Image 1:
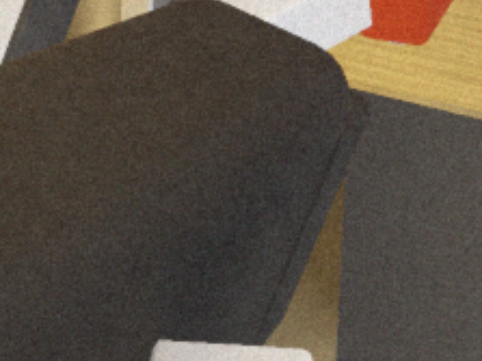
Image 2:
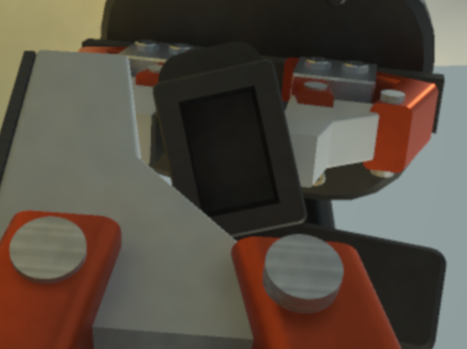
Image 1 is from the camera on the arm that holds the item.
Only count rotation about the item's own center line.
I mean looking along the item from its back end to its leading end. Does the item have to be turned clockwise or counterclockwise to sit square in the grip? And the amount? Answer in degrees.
20° counterclockwise
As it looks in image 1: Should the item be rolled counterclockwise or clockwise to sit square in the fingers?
counterclockwise
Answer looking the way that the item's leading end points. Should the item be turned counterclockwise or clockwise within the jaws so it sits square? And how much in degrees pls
20° counterclockwise
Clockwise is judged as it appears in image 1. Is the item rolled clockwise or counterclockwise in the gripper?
clockwise
